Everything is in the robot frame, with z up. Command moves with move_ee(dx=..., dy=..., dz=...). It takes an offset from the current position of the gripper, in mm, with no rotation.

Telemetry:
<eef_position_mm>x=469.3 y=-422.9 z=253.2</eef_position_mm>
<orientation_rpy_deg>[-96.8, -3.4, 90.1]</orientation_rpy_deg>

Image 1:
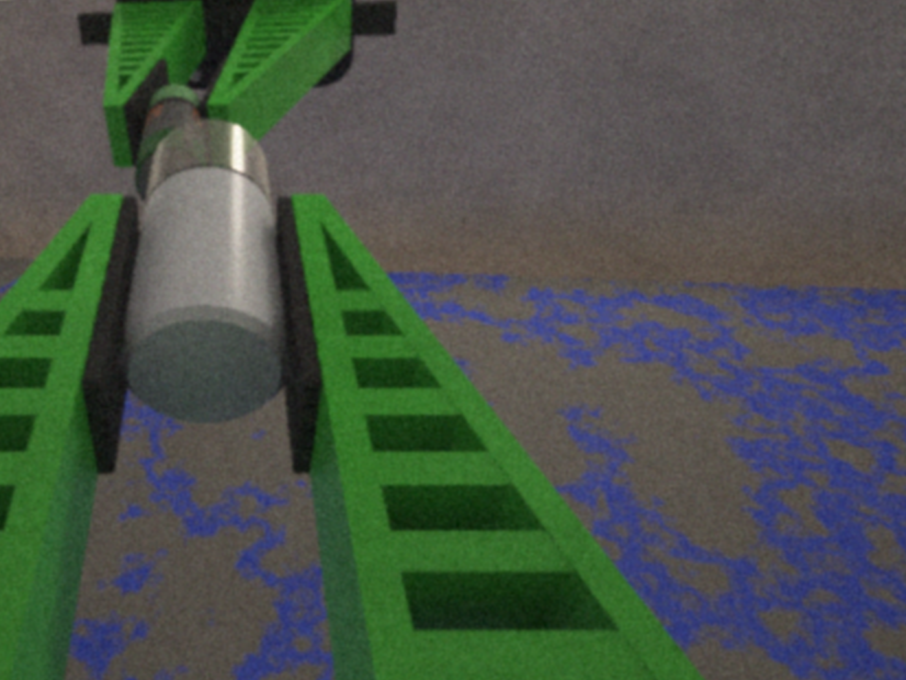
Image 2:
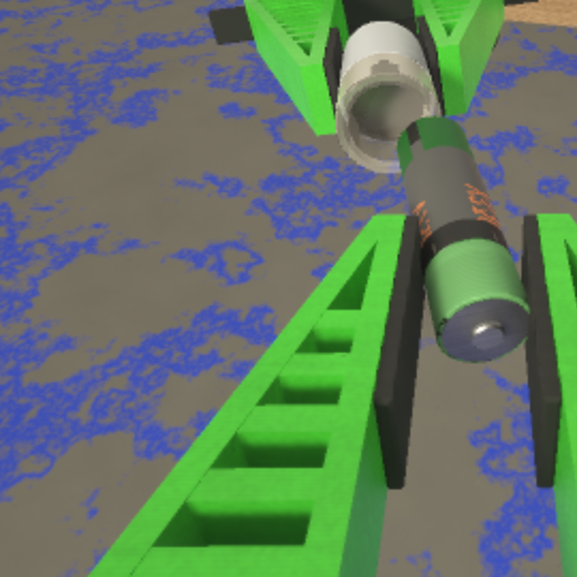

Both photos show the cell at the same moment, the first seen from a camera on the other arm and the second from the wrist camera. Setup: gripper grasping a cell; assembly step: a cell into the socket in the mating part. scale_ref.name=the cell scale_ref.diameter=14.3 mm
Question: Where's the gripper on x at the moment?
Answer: 469.3
